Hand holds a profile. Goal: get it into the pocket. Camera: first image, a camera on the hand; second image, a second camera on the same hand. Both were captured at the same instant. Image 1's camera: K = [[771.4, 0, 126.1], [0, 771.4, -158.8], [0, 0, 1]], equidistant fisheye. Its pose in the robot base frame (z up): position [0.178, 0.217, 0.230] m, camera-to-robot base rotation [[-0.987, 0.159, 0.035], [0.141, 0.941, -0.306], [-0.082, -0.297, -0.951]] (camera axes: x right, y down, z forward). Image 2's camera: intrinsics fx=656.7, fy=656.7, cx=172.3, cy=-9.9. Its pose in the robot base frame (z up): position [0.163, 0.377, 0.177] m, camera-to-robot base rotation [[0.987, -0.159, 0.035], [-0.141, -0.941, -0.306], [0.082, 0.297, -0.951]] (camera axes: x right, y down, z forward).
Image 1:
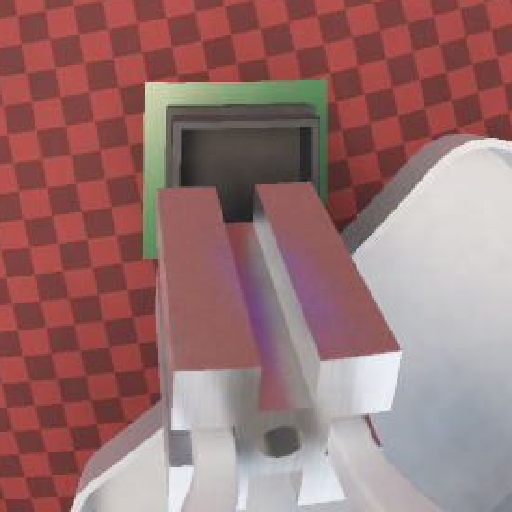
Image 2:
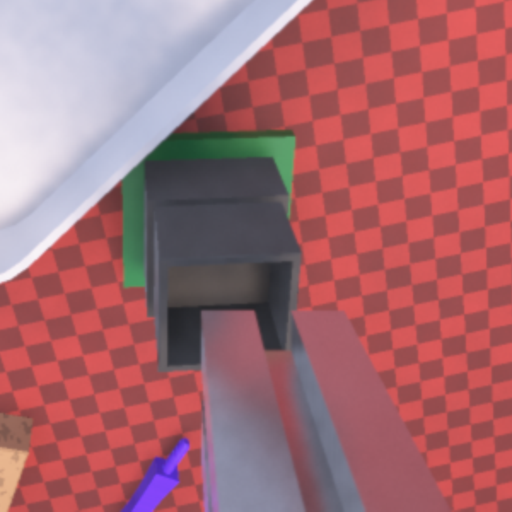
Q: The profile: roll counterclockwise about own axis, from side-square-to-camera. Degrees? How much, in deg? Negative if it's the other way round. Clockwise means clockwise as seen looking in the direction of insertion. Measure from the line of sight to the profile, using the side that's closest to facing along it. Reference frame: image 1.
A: -14
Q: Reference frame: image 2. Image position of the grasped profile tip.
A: (272, 381)
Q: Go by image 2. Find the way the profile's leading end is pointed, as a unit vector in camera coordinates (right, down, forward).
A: [0.00, 0.00, 1.00]
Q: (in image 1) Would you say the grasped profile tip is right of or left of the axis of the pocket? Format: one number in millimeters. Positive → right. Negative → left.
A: -4.7
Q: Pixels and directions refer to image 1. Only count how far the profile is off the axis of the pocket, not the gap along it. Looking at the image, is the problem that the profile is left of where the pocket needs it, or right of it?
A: It's left of it.
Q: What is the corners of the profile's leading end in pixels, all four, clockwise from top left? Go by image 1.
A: (157, 187), (310, 181), (299, 305), (155, 312)
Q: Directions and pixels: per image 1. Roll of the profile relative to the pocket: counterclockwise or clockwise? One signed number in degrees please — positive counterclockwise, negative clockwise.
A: 0
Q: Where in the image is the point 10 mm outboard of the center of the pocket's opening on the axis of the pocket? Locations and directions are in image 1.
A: (249, 199)
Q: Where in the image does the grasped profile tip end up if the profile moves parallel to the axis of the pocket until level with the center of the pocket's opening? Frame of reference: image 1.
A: (226, 225)
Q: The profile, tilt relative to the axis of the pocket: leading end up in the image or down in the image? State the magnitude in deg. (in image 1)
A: Up, 17 degrees
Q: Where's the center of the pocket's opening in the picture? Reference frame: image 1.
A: (245, 192)
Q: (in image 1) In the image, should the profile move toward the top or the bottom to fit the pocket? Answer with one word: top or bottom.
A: top
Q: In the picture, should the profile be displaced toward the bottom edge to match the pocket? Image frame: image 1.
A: No
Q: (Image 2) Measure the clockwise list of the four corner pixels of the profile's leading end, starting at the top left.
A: (201, 310), (344, 310), (344, 453), (201, 453)
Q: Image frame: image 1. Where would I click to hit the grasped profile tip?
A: (231, 250)
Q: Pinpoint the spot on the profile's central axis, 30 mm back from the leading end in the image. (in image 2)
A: (300, 490)
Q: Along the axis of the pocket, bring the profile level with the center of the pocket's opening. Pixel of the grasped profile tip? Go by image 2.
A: (247, 287)
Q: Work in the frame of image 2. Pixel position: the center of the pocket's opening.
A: (228, 314)
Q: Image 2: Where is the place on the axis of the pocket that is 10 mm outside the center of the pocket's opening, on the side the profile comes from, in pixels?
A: (235, 347)
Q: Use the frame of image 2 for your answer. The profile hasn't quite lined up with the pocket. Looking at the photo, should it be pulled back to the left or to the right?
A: It should be pulled back to the left.
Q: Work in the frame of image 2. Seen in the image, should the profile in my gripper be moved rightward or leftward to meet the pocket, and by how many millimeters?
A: Leftward, 6.3 mm
